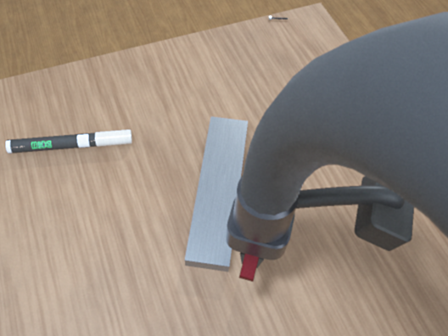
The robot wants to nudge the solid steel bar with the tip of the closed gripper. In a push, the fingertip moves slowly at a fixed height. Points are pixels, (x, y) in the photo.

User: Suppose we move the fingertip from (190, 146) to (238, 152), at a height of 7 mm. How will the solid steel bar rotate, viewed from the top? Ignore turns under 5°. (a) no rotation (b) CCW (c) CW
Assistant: c
